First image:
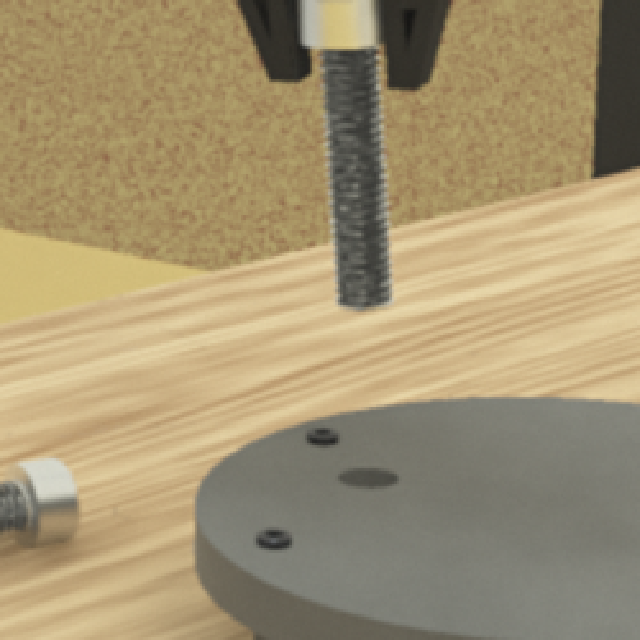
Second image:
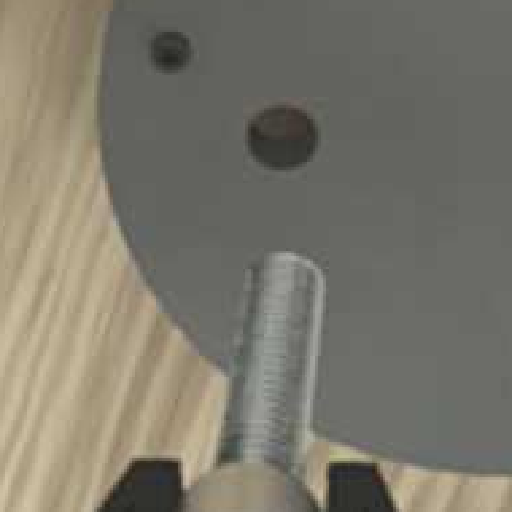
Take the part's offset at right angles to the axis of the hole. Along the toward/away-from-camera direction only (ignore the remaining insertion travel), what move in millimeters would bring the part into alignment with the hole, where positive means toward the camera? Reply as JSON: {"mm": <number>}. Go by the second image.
{"mm": 3.0}
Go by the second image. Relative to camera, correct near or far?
Near
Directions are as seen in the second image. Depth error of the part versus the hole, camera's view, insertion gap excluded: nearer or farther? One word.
farther
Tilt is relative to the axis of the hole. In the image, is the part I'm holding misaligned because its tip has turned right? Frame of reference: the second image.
Yes
